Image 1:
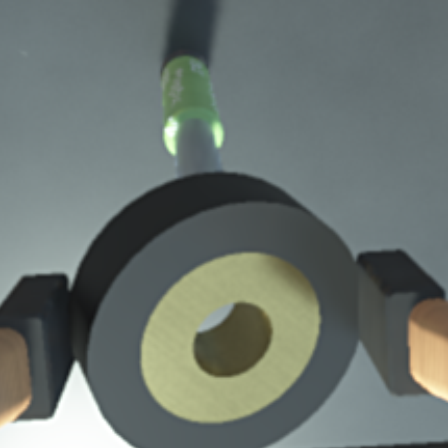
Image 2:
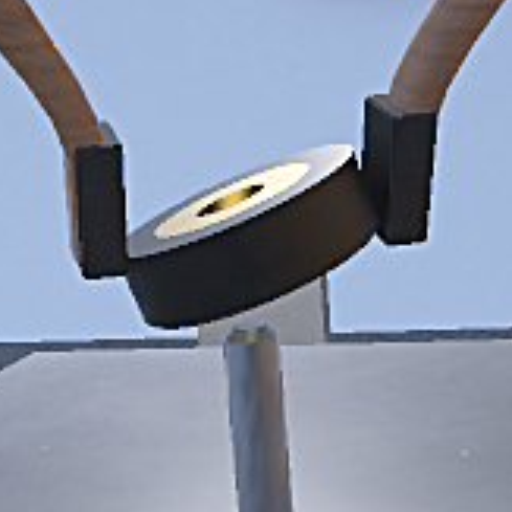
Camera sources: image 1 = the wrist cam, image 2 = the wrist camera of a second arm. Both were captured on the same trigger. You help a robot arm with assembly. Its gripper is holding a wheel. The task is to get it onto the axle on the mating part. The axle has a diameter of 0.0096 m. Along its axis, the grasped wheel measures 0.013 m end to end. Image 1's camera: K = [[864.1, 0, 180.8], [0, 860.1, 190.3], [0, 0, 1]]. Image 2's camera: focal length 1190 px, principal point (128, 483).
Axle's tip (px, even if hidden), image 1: (213, 268)
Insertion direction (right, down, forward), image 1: [-0.04, -0.39, 0.92]
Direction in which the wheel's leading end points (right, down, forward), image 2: [0.41, 0.85, 0.34]
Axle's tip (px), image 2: (249, 325)
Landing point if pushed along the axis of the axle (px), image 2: (264, 322)
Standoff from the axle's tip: 8.4 mm
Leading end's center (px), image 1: (200, 297)
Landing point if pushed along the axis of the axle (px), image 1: (197, 271)
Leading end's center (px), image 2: (260, 272)
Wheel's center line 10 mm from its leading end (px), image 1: (225, 330)

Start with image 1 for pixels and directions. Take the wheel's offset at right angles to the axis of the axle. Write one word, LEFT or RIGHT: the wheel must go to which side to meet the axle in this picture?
RIGHT

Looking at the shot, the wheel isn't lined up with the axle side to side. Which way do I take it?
Right
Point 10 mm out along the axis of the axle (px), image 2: (244, 265)
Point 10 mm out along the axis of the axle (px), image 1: (218, 300)
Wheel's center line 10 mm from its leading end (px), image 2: (237, 216)

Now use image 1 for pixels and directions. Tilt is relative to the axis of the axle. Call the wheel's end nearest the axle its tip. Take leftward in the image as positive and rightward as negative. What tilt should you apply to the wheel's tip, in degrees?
-17°

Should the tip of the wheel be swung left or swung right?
It should be swung right.

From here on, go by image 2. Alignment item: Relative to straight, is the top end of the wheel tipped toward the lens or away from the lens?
The top end is tipped 4° toward the lens.

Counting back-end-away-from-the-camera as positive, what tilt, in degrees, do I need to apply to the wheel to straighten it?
4 degrees

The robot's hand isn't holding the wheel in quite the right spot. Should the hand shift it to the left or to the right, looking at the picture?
It should shift it to the left.
